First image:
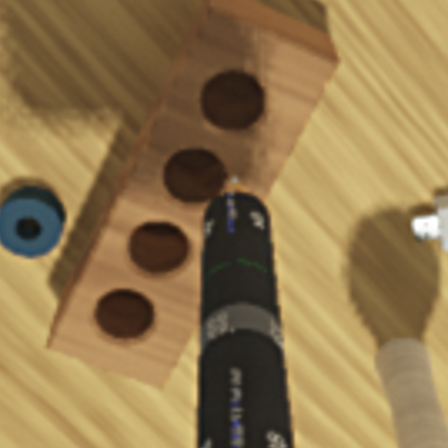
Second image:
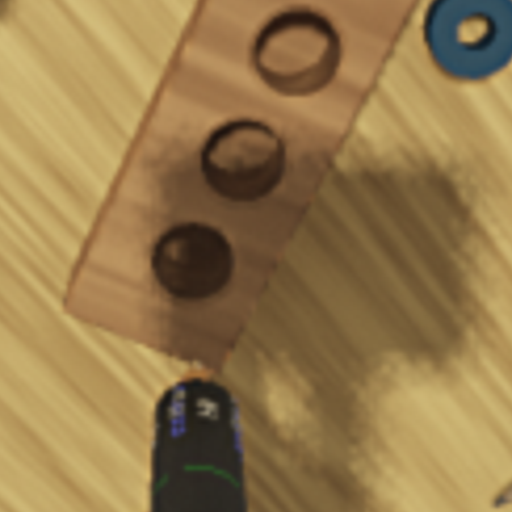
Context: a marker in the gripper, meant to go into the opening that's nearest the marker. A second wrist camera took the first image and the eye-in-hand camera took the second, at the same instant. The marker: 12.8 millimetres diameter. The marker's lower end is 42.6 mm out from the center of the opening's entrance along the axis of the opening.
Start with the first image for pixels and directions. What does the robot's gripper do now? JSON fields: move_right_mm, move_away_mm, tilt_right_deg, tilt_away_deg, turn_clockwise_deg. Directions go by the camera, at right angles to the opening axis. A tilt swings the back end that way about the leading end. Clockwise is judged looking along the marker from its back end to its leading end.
{"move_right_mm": 0.0, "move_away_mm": 0.0, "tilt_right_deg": 0, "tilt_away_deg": 0, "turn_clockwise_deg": 0}
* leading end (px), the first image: (235, 180)
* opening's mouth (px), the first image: (232, 103)
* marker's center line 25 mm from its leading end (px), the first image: (237, 244)
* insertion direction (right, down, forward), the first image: [-0.03, -0.35, 0.94]
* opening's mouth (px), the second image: (193, 264)
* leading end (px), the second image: (195, 365)
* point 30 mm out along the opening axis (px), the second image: (194, 331)
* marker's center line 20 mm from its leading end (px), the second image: (196, 427)
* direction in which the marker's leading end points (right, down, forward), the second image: [-0.04, -0.36, 0.93]
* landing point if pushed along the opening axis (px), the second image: (193, 264)
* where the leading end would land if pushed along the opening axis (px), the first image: (233, 103)
